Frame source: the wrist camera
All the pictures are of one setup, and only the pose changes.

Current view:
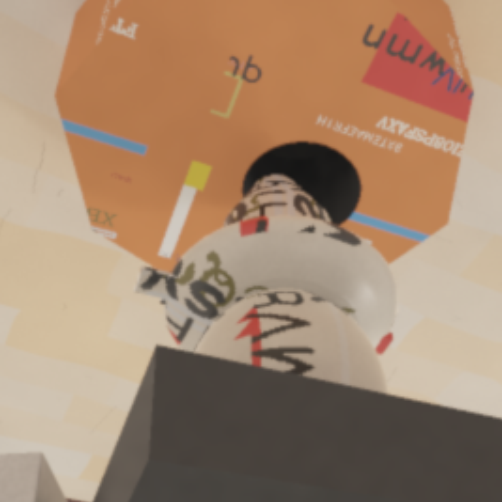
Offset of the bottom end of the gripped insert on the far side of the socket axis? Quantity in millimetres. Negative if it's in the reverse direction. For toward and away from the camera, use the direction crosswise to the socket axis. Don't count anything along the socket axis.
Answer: -0.1

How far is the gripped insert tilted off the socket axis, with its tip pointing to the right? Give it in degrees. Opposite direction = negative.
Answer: -1

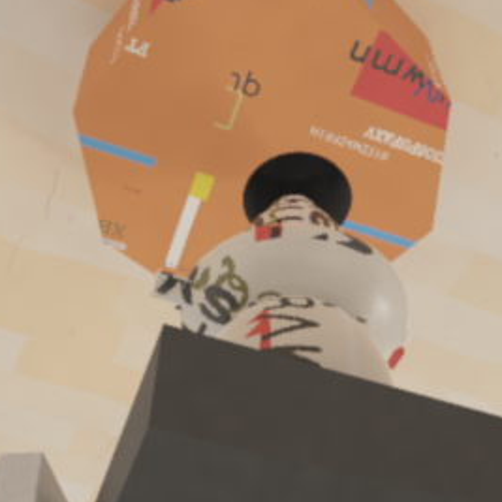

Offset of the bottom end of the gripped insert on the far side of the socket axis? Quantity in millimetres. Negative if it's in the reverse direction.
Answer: -4.2

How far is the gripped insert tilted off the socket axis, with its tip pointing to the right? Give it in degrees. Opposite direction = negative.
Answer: 3

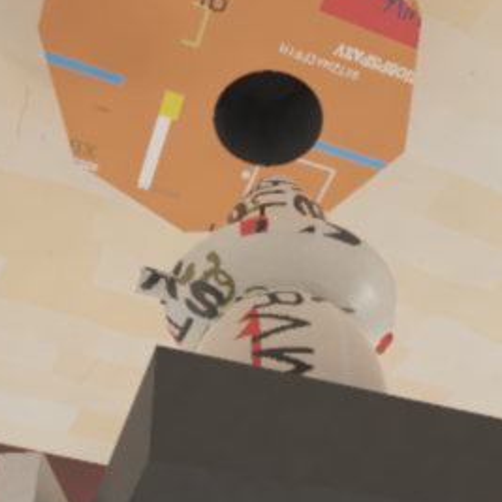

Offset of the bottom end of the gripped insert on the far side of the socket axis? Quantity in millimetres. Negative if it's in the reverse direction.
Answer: 0.2

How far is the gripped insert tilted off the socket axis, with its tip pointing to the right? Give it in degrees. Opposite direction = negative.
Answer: 0

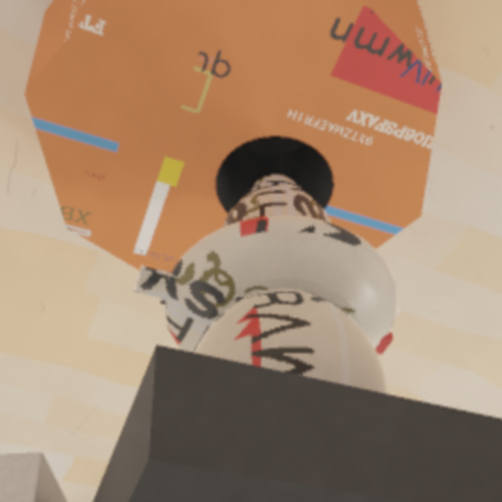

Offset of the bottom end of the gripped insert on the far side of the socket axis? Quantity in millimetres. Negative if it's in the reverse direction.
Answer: 0.0

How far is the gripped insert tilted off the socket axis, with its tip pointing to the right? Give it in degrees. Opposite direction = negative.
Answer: 0

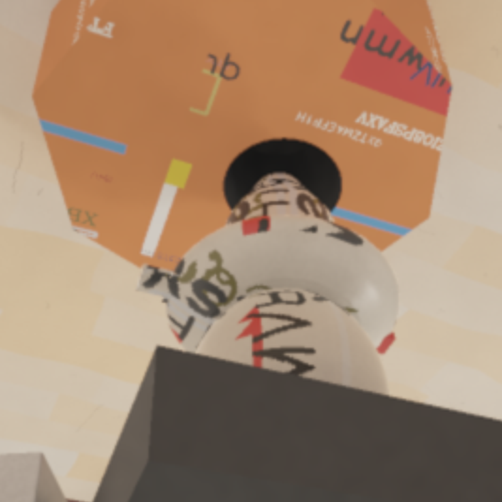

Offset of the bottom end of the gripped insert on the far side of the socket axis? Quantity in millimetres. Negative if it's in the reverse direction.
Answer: 0.0

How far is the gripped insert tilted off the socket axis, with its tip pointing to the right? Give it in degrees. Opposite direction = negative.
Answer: 0

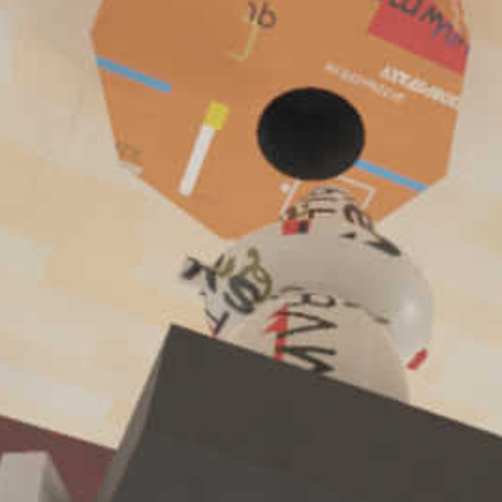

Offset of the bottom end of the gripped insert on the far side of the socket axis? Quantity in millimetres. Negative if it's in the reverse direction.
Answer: -0.3

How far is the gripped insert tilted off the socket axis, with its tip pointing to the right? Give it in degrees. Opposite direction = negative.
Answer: 2

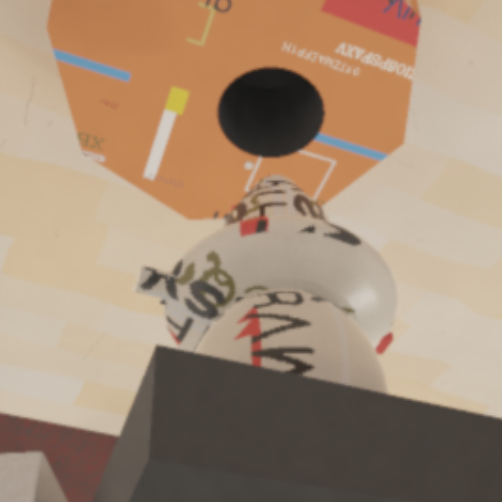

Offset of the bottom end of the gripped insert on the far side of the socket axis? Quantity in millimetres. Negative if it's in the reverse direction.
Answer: -3.5

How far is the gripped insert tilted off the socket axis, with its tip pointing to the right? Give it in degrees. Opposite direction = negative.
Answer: 0
